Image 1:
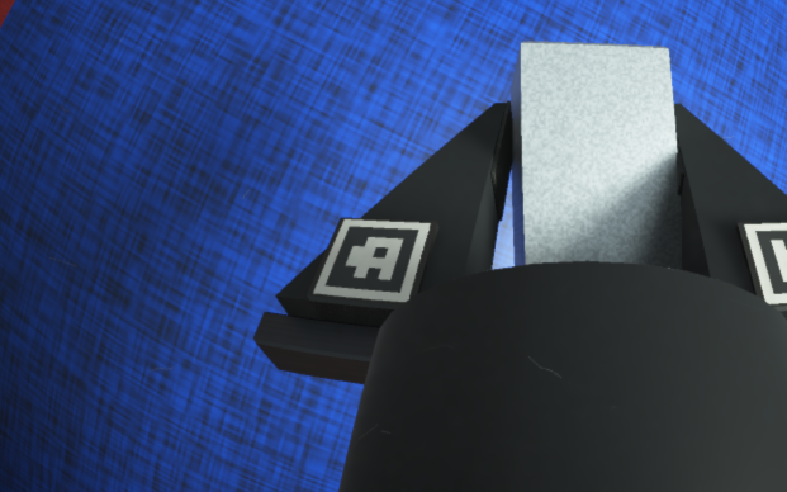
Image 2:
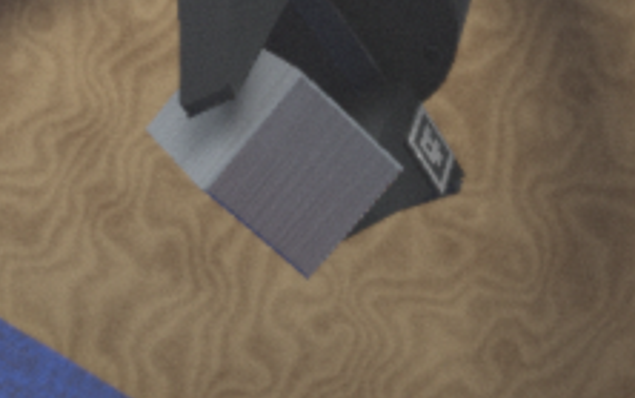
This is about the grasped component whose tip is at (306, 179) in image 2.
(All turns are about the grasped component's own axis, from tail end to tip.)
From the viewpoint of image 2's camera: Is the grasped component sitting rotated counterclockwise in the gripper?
Yes
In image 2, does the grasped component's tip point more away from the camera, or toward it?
Toward
